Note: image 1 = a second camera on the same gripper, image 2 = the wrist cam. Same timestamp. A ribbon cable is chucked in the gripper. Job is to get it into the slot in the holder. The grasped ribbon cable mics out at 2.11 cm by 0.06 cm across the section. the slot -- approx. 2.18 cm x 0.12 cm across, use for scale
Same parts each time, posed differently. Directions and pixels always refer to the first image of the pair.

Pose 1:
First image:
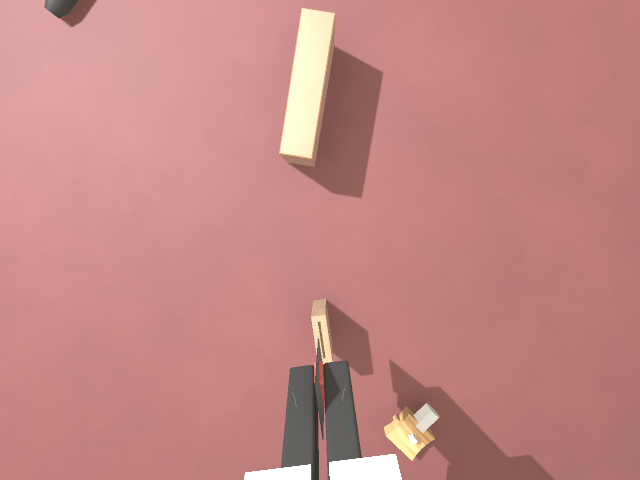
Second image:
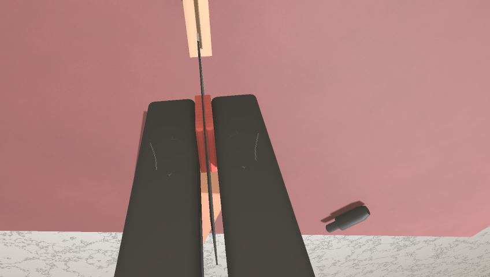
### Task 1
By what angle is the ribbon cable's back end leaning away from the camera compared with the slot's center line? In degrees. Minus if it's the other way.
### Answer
0

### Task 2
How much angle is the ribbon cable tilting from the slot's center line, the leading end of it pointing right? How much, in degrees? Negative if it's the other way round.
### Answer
0

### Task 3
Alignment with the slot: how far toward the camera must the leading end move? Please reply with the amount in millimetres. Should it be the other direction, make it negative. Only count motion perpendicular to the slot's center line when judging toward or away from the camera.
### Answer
0.0
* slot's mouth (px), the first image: (321, 340)
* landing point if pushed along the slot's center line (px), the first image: (321, 340)

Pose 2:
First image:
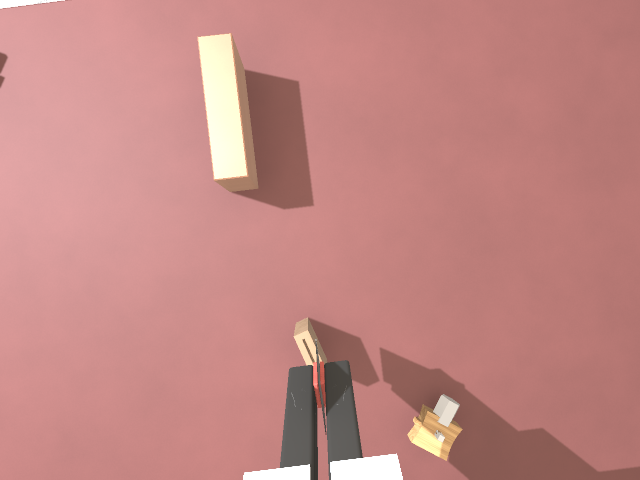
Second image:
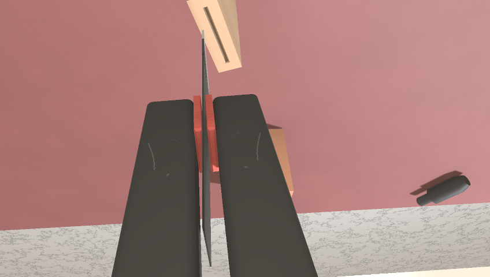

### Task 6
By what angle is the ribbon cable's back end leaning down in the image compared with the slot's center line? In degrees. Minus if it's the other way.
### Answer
2

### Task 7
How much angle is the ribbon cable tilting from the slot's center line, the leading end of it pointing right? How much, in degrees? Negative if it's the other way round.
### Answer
0

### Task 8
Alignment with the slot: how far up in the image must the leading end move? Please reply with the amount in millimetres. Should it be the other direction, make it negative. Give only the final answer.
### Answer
-1.8
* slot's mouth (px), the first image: (311, 357)
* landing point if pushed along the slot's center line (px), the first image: (318, 354)

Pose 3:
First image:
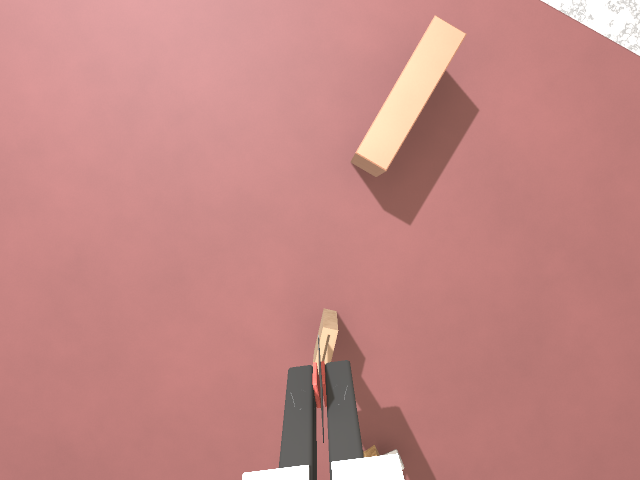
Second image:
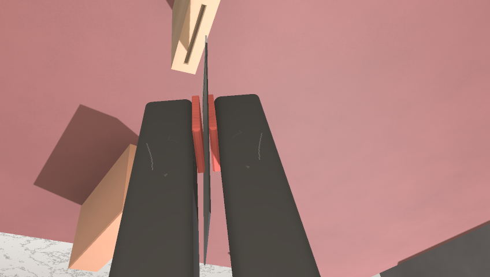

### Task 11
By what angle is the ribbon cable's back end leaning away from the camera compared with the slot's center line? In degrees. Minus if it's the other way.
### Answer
2

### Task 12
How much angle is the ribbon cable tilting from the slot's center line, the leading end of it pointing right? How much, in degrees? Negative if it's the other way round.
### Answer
-3

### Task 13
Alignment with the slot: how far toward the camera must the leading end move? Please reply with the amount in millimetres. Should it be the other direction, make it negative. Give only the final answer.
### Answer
-3.7
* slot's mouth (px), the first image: (324, 354)
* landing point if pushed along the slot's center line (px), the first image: (319, 347)
